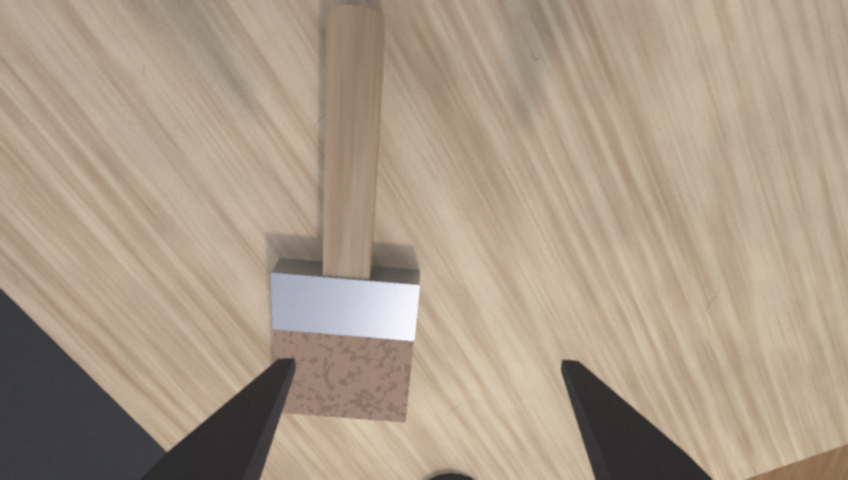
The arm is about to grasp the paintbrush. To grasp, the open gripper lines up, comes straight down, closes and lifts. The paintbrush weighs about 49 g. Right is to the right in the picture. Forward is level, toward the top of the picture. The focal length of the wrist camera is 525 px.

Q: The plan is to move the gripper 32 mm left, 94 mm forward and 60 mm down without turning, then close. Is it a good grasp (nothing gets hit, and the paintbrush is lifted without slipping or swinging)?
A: Yes.

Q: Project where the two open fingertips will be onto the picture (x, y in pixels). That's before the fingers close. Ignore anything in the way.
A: (213, 19) and (454, 19)

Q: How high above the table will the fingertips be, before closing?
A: 3 mm
